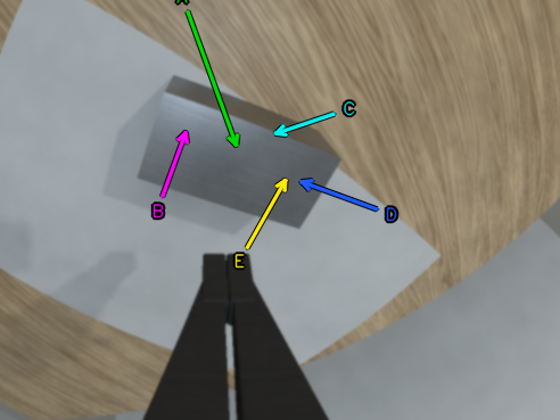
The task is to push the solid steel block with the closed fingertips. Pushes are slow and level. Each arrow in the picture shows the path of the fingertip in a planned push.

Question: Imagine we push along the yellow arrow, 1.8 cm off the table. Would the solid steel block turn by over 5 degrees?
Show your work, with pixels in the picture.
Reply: The push goes from (247, 247) to (285, 180).
In the picture, it goes mostly up.
The center of mass is at (237, 151).
The push's line passes right of the center of mass.
Pushing up, right of the center of mass, turns it counterclockwise.
Answer: Yes
